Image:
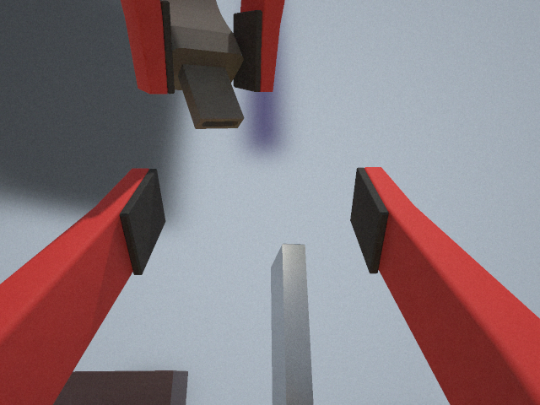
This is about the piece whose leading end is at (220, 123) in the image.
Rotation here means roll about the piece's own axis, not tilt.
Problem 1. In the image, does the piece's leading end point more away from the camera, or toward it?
toward
